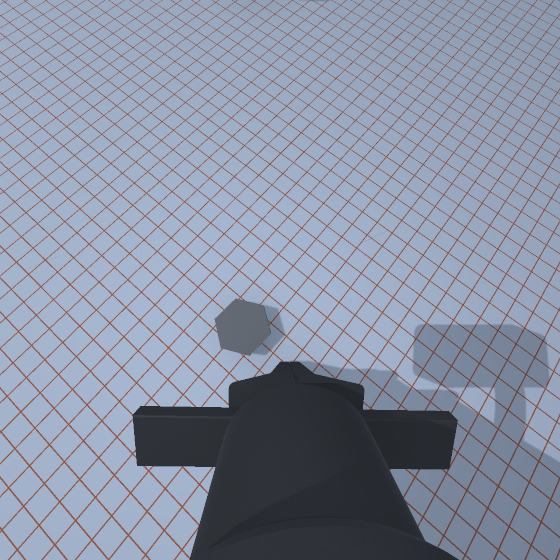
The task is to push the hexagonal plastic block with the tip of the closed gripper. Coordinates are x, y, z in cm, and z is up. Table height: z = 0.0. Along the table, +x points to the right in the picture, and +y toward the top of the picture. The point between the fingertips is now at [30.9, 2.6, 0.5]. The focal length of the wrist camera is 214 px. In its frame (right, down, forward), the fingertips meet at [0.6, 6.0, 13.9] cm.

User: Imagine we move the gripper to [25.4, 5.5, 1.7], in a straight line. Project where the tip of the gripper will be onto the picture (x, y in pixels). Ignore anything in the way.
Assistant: [202, 326]

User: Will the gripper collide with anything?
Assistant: Yes.

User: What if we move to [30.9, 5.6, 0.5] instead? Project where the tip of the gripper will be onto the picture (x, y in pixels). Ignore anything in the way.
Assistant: [288, 324]

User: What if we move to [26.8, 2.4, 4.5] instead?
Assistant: [208, 394]

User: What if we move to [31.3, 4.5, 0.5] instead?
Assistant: [296, 341]
